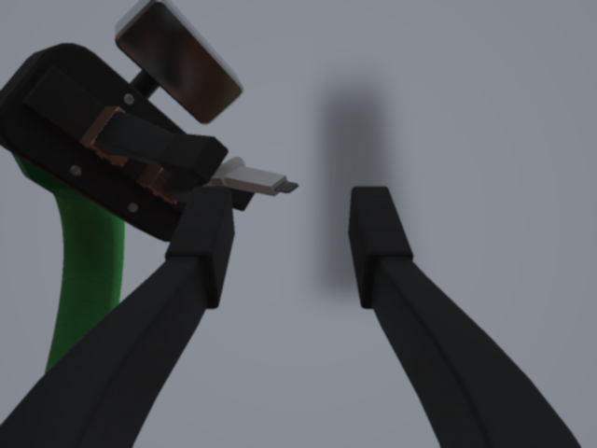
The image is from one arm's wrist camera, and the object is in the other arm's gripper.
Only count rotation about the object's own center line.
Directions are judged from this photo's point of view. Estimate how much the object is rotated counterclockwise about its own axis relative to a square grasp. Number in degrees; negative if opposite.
-24.5

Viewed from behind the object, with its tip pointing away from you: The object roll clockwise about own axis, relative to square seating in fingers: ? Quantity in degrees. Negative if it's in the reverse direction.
-24.5
